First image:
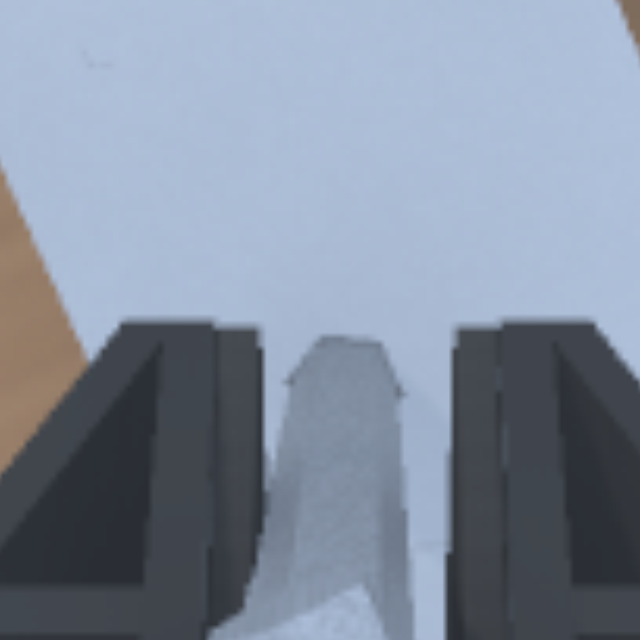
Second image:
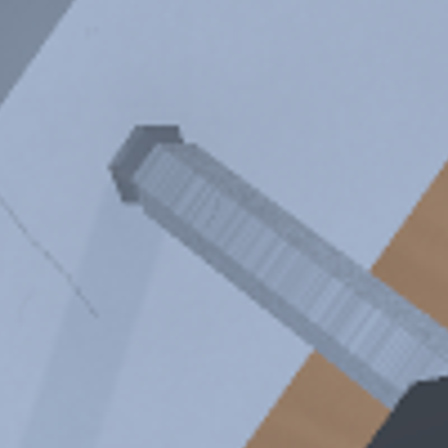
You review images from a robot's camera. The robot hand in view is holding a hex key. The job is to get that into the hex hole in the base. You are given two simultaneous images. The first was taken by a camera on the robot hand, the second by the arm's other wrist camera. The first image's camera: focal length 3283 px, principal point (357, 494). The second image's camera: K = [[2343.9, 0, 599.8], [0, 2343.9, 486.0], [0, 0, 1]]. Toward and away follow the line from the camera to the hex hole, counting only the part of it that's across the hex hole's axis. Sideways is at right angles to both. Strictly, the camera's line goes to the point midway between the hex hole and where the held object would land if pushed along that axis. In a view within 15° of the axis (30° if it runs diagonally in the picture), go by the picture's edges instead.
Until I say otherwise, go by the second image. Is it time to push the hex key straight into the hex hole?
Yes. It's lined up and straight, so guide it straight in.
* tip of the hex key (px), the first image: (344, 391)
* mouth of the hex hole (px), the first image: (344, 388)
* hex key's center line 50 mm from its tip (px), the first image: (333, 548)
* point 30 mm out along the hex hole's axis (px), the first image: (336, 468)
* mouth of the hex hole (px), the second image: (150, 165)
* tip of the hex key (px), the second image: (167, 176)
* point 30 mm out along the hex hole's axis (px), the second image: (393, 352)
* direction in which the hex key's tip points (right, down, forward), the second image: [-0.60, -0.46, 0.65]
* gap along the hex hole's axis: 2.2 mm
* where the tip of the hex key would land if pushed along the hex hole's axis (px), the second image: (151, 164)
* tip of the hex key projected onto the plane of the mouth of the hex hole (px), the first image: (344, 386)
